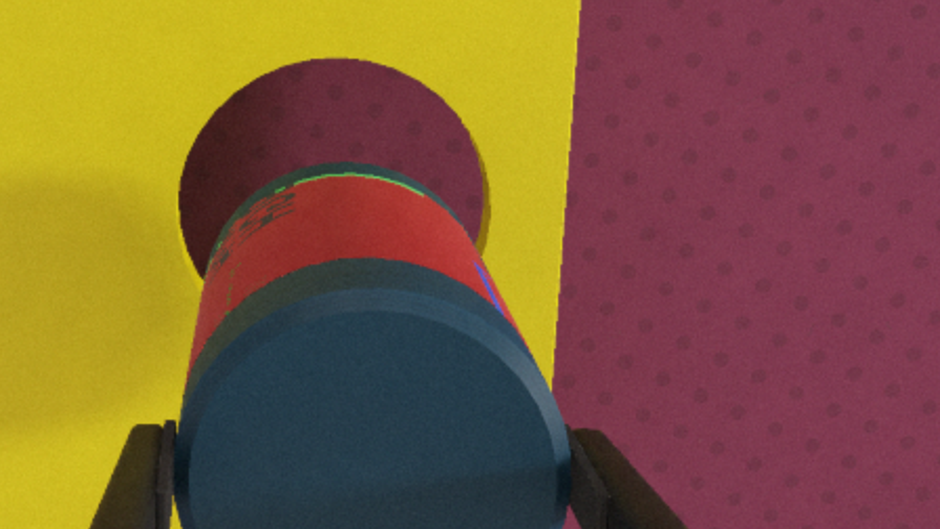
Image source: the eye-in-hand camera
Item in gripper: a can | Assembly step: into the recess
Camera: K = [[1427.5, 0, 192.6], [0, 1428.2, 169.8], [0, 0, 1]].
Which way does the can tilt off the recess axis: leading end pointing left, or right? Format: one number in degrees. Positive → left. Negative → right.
-1

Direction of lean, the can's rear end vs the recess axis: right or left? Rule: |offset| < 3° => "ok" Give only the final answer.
ok

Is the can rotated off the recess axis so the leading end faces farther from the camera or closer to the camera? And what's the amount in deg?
1° farther

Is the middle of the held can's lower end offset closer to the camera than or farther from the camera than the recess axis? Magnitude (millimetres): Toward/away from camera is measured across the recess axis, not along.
9 mm farther

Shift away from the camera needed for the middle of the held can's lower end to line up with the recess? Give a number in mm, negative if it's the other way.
-9
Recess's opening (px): [333, 213]
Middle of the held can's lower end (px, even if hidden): [342, 295]
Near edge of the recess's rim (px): [295, 62]
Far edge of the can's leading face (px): [371, 411]
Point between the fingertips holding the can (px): [364, 447]
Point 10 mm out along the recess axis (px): [336, 227]
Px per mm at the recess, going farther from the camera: 5.5
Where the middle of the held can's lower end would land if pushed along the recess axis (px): [334, 261]
